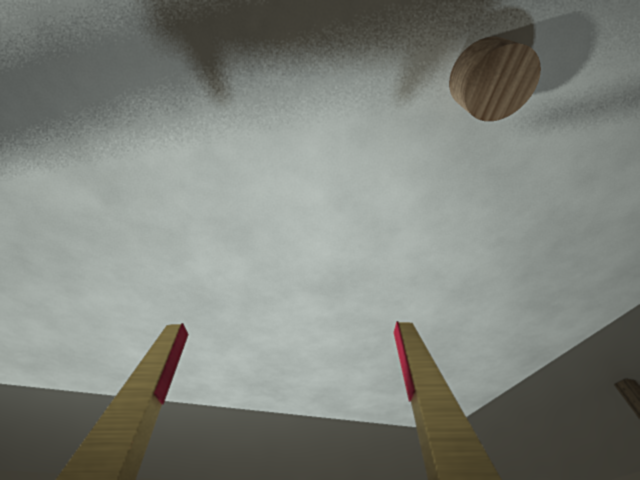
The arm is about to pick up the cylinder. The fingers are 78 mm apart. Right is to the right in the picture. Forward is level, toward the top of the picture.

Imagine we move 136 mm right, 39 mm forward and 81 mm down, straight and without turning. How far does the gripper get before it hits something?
All the way

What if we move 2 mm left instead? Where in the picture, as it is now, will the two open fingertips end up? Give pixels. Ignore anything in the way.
(181, 329) and (389, 327)

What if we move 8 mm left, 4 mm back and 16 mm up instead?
(152, 376) and (379, 374)
